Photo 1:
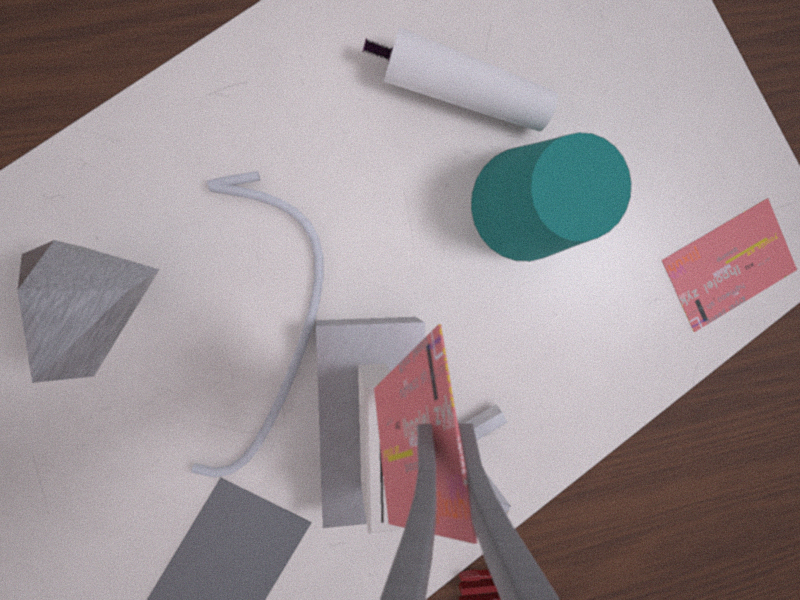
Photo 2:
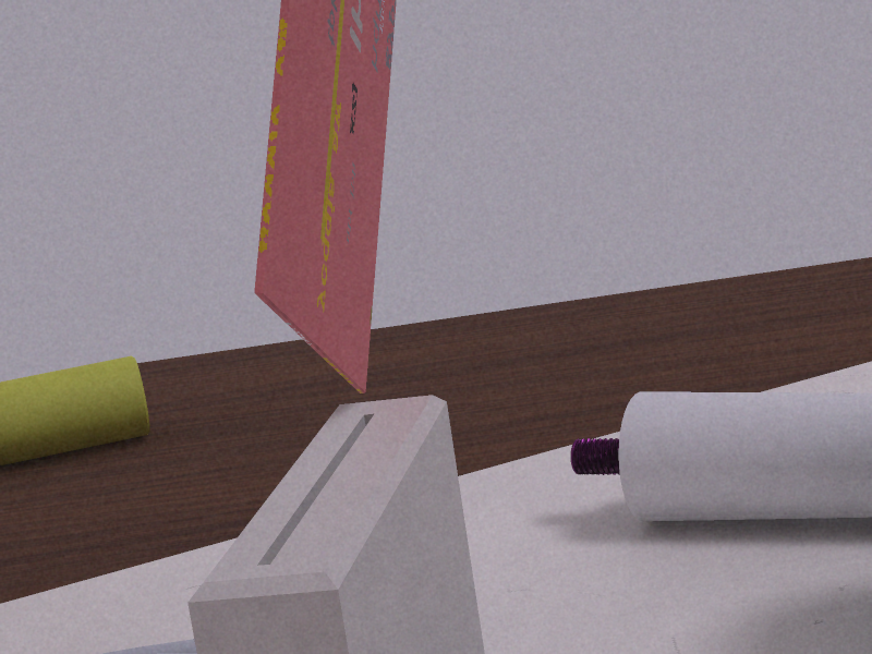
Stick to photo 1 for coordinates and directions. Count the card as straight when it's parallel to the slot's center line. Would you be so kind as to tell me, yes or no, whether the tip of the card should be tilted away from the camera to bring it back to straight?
No
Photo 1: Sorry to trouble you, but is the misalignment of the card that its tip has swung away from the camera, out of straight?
Yes
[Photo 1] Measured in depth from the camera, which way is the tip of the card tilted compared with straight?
Away from the camera
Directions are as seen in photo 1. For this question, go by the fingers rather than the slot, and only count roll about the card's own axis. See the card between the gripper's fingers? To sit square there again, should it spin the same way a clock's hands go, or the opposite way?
It should spin the same way as a clock's hands, by 6.6°.
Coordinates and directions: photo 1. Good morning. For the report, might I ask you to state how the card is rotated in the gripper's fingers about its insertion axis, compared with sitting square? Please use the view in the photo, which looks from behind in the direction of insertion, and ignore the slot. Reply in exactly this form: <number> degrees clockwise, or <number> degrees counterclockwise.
6.6 degrees counterclockwise
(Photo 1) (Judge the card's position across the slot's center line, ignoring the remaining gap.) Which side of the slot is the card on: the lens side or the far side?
the lens side
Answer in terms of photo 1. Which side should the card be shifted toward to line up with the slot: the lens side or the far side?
the far side
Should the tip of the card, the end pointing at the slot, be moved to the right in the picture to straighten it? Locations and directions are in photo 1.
Yes
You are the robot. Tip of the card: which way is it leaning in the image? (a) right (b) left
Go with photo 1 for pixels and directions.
b
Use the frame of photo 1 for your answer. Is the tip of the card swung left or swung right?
It's swung left.
